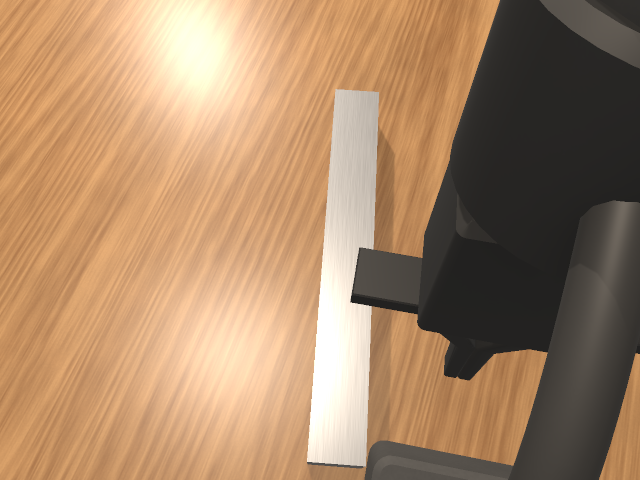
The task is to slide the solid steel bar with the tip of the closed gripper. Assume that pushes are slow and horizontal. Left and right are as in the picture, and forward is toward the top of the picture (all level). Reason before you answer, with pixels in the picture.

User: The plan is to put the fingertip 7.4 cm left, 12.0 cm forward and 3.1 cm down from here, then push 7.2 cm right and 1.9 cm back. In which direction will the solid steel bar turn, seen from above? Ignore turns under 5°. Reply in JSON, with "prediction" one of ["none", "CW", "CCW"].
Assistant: Center of mass: [346, 259]
Path: [290, 163] to [421, 193]
Looking along the push, its line passes 5.1 cm left of the center of mass.
Pushing on the left turns it clockwise.
Answer: {"prediction": "CW"}
